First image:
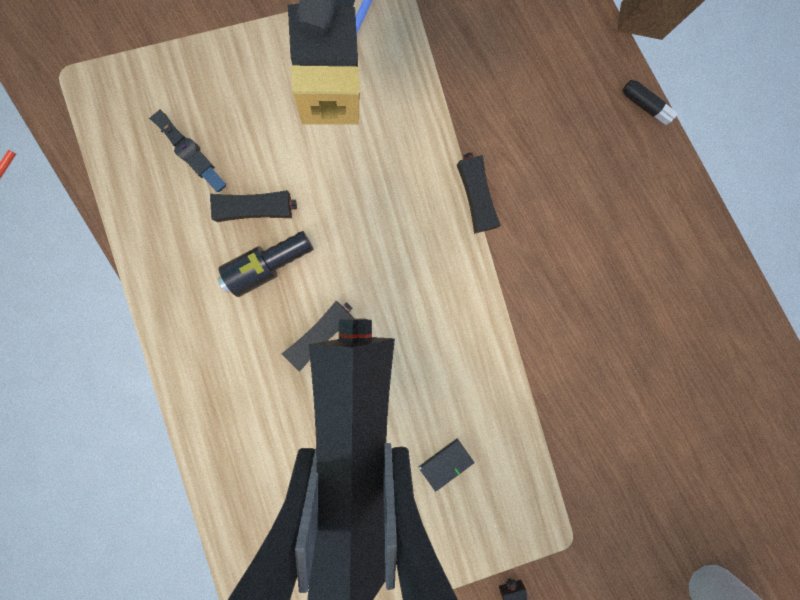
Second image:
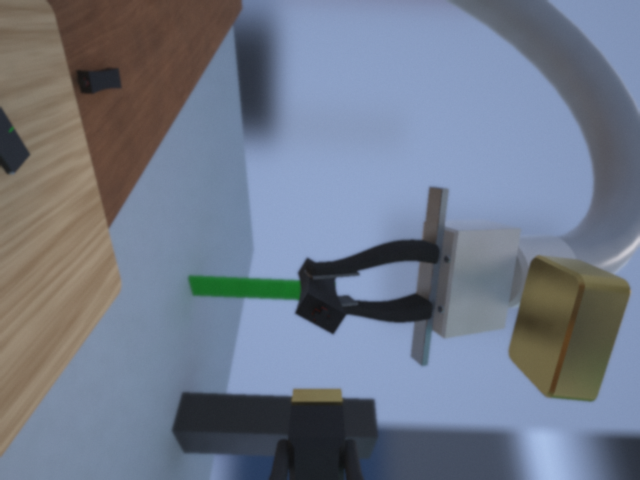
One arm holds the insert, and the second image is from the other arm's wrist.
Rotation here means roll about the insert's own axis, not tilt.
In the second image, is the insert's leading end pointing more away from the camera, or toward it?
Toward

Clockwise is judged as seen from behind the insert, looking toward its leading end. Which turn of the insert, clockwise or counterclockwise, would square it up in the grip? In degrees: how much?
Clockwise, 28°

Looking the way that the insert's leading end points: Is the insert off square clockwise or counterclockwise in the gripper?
Counterclockwise
